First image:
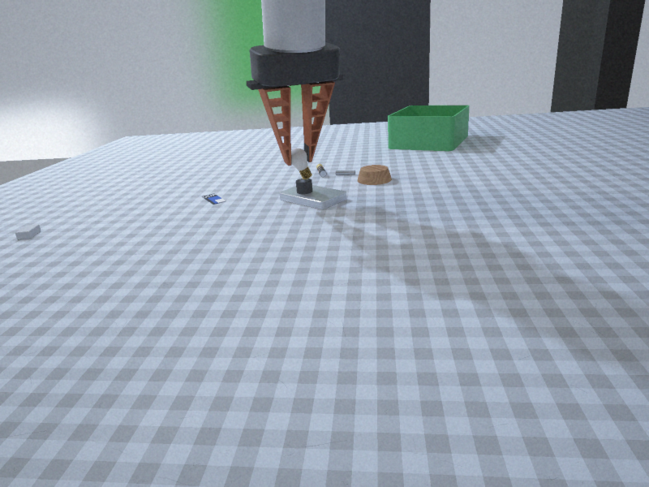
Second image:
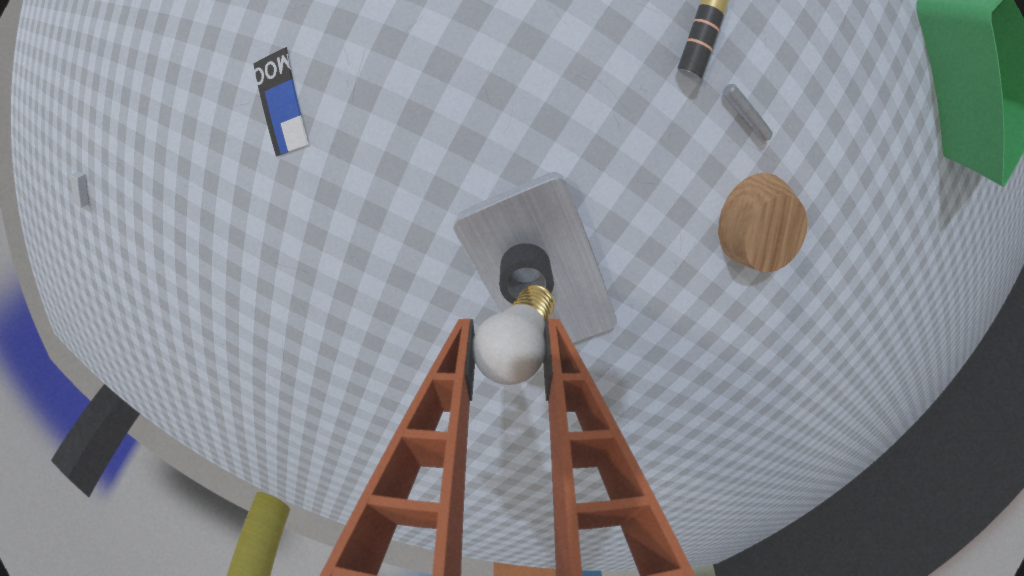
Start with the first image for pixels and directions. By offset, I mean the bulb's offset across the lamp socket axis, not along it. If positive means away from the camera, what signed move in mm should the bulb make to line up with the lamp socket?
+2 mm
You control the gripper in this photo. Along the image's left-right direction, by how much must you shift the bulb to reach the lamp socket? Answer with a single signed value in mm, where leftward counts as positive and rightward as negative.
+5 mm
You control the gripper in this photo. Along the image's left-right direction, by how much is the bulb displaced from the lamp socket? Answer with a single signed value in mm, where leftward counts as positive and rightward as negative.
-5 mm
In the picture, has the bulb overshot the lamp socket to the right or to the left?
It has overshot to the right.
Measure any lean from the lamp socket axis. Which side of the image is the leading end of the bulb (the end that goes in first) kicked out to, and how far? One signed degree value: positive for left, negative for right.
-20°
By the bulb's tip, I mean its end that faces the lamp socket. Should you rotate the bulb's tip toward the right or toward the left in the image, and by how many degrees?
Toward the left, 20°
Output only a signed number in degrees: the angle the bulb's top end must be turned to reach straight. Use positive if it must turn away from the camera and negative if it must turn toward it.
8
